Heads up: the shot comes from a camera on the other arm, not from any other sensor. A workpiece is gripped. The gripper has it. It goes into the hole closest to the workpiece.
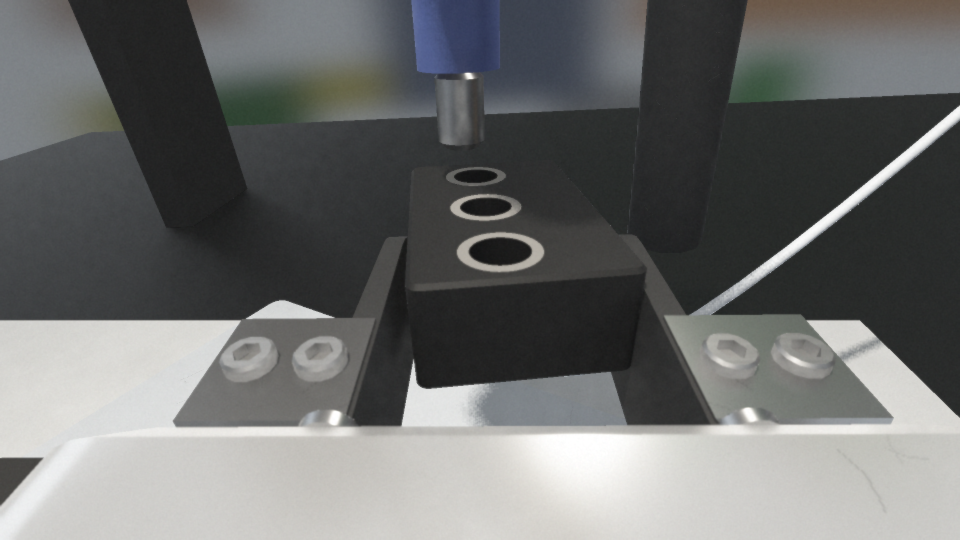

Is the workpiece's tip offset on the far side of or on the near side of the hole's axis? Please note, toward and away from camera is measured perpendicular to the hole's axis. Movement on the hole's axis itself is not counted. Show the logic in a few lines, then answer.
Tip at [462, 146], hole at [475, 176]
Gap along the axis ≈ 7.1 mm
Pushed straight in, it lands at [463, 181]
Its miss has a component of 5.2 px to the near side
Scale that way ≈ 1.54 px/mm
Offset = 5.2 / 1.54 = 3.4 mm
=> near side
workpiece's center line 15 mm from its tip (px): [458, 62]
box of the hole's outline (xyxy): [453, 169, 497, 183]
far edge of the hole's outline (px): [475, 169]
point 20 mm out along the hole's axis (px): [472, 72]
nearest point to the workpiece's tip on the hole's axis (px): [474, 141]
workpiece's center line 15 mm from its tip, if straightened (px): [458, 62]
